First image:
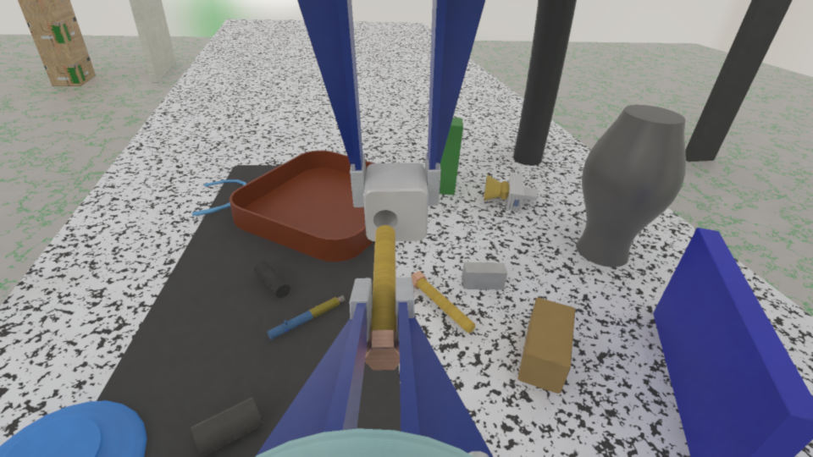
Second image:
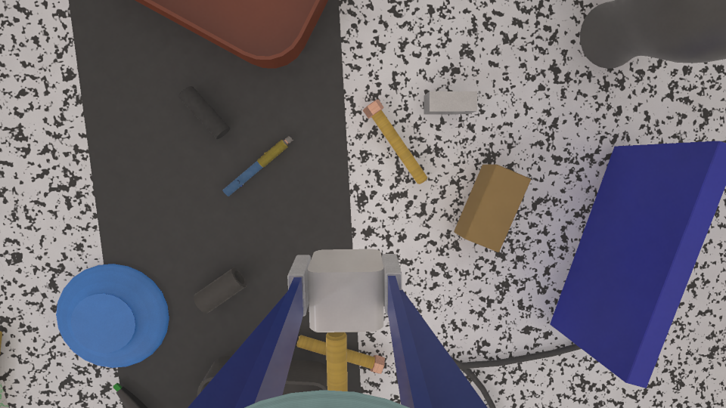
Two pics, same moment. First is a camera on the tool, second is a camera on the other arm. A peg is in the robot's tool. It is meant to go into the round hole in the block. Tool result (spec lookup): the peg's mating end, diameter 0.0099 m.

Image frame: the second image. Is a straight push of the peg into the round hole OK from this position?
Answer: Yes. It's lined up and straight, so guide it straight in.
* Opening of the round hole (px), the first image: [385, 220]
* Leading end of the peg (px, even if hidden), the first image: [385, 231]
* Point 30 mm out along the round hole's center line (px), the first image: [385, 258]
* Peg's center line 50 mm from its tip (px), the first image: [384, 306]
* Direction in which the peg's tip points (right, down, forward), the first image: [-0.03, -0.61, 0.79]
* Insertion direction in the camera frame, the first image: [-0.03, -0.61, 0.79]
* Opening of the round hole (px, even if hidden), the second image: [335, 314]
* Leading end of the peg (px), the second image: [336, 333]
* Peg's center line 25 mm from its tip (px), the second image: [337, 380]
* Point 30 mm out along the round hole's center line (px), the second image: [337, 371]
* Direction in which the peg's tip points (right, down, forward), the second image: [-0.01, -0.99, -0.17]
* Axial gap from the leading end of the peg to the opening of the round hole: 10 mm
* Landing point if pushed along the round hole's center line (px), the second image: [335, 314]
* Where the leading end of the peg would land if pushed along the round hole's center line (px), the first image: [385, 220]
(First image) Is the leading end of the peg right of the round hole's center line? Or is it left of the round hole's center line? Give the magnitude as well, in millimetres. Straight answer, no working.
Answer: 0 mm
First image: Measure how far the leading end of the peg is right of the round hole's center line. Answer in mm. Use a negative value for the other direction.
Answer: 0
